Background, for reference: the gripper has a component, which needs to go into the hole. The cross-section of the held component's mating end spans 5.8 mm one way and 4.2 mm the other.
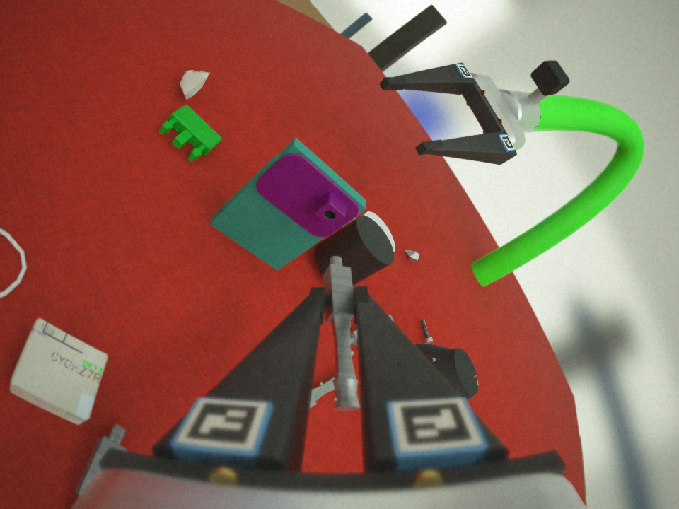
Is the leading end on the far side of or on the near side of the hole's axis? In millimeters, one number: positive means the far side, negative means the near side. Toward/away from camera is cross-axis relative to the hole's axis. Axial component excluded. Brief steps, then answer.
Leading end at x=335, y=258, hole at x=329, y=215
Gap along the axis ≈ 28.6 mm
Pushed straight in, it lands at x=337, y=221
Its miss has a component of 5.8 px to the far side
Scale that way ≈ 1.39 px/mm
Offset = 5.8 / 1.39 = 4.2 mm
=> 4.2
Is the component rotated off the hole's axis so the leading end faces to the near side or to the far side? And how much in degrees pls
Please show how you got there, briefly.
If it were straight, the component would be seen about 46° from end-on
It's seen about 52° from end-on
Its rear end leans 52 - 46 = 6° to the far side, so its leading end points to the near side
=> 6 degrees to the near side
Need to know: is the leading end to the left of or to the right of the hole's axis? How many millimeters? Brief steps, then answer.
Leading end at x=335, y=258, hole at x=329, y=215
Gap along the axis ≈ 28.6 mm
Pushed straight in, it lands at x=337, y=221
Its miss has a component of 8.4 px right
Scale that way ≈ 1.81 px/mm
Offset = 8.4 / 1.81 = 4.6 mm
=> 4.6 mm right
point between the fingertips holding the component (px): x=339, y=295
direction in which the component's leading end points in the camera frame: [-0.07, -0.78, 0.63]
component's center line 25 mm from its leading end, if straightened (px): x=333, y=297
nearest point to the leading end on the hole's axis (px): x=326, y=252
